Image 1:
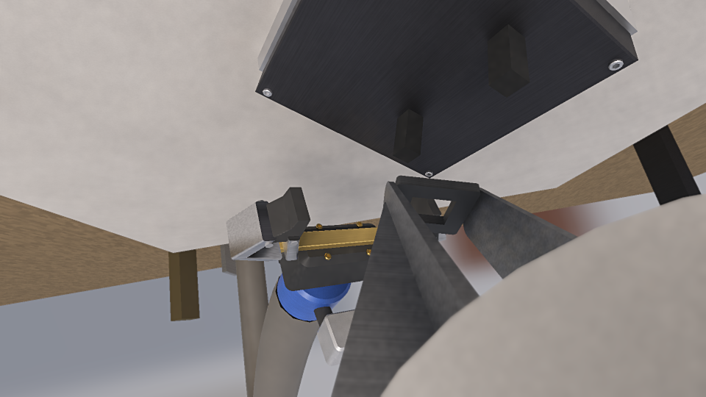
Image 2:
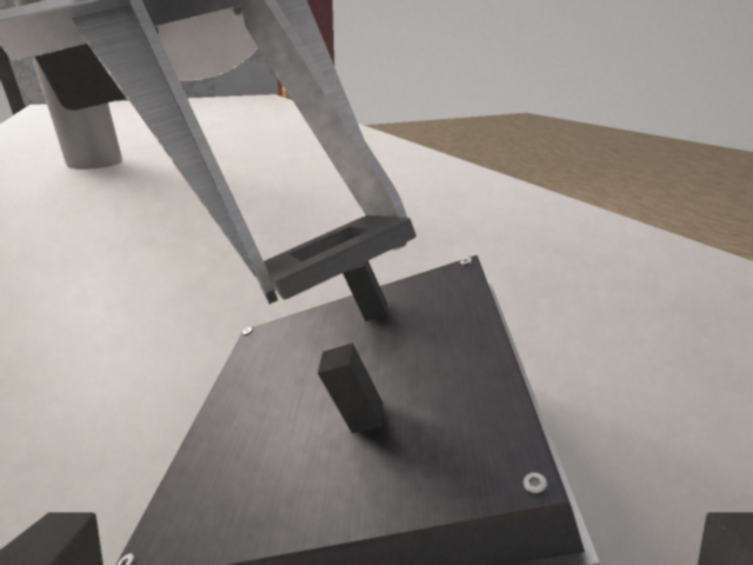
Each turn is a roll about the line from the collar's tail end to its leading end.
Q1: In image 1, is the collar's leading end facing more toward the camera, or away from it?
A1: away
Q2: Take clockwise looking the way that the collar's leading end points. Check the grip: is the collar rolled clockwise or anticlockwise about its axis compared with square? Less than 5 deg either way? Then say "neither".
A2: neither
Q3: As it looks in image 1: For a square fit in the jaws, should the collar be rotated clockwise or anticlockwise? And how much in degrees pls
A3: anticlockwise, 1 deg
